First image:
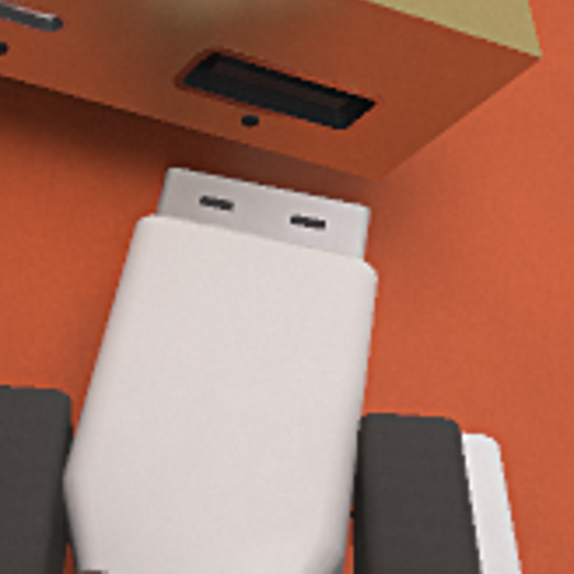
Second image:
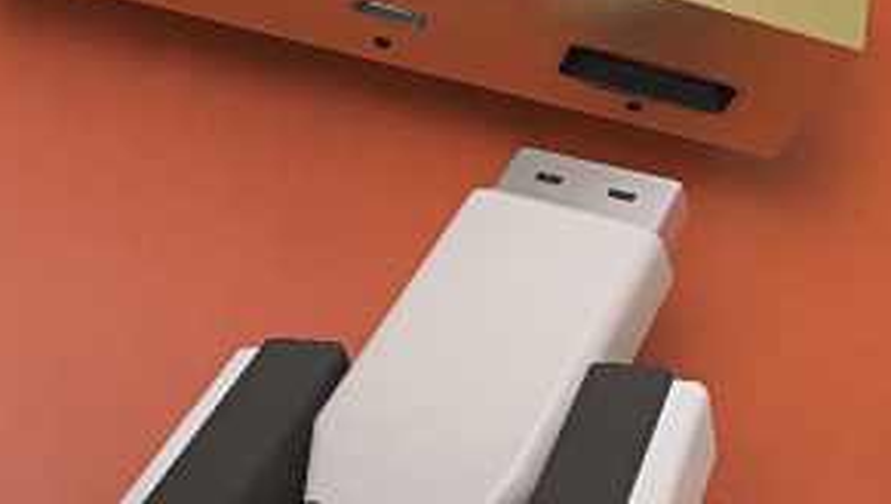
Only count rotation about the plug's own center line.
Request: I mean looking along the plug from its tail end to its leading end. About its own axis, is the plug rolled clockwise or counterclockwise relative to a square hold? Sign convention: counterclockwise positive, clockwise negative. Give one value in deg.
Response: -0.5
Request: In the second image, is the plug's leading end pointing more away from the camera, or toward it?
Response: away
